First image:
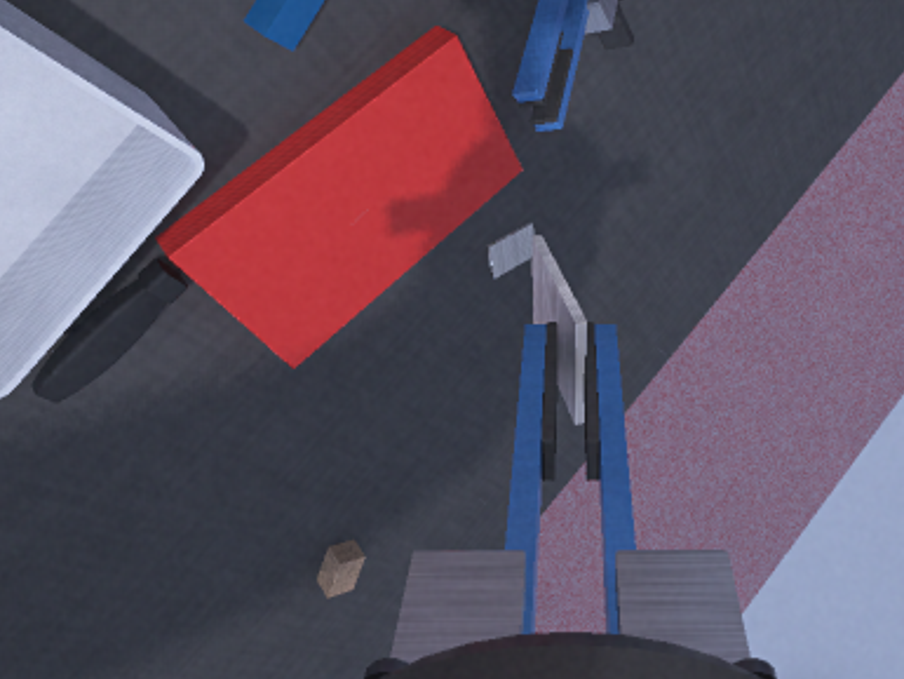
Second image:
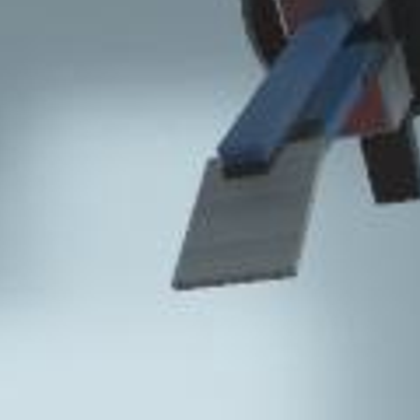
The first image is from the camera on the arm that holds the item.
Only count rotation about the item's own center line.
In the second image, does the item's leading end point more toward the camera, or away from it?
Toward
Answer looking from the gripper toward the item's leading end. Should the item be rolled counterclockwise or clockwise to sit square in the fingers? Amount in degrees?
Counterclockwise, 0.3°
